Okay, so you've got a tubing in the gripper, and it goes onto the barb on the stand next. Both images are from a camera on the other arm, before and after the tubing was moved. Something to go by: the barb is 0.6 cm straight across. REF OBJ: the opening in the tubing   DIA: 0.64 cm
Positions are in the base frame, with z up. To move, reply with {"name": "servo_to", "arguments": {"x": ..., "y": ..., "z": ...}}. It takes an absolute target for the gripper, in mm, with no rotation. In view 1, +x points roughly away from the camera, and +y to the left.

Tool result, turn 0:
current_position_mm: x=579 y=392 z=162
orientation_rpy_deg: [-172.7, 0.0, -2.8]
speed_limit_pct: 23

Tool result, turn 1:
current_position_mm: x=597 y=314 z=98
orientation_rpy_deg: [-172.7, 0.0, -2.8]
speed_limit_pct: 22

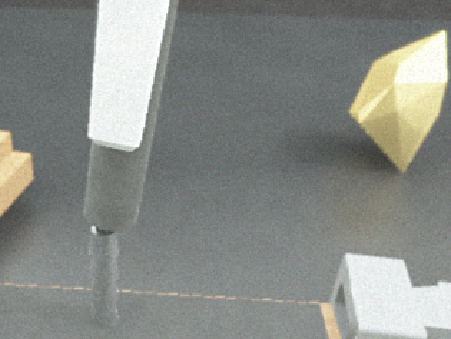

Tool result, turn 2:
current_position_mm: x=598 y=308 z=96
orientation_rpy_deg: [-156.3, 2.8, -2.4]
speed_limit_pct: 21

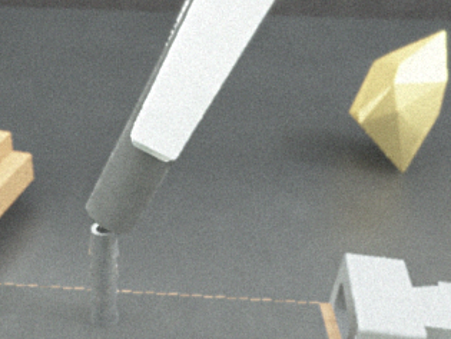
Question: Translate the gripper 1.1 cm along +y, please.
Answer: {"name": "servo_to", "arguments": {"x": 598, "y": 319, "z": 96}}
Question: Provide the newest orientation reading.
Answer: [-156.3, 2.8, -2.4]
